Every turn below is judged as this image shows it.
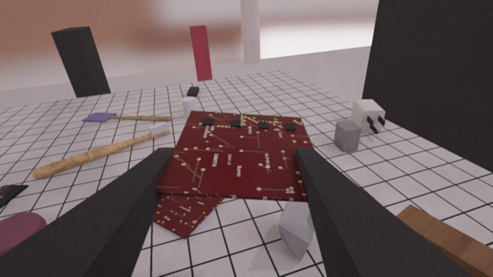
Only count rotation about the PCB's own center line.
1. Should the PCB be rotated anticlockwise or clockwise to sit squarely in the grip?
anticlockwise
